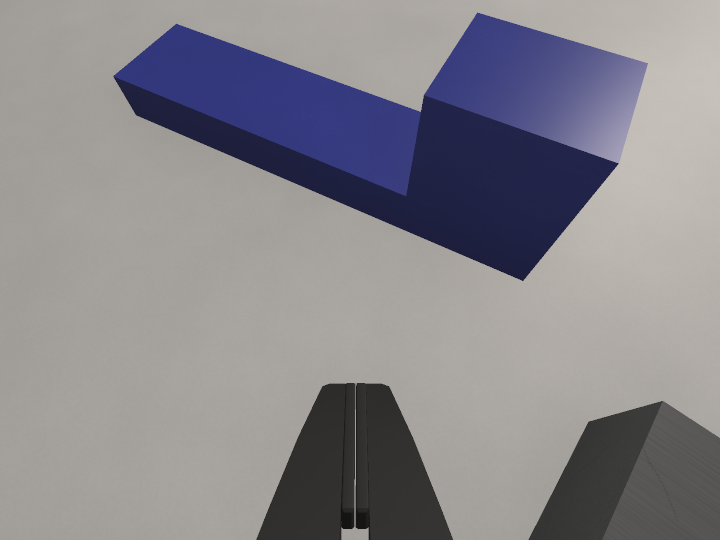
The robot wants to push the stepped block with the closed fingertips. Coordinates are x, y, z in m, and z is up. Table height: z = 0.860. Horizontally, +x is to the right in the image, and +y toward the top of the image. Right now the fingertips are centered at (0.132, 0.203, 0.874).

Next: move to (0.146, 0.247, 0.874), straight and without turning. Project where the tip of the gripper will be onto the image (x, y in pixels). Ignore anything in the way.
(407, 236)

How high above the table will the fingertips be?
0.014 m

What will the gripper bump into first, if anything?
Nothing
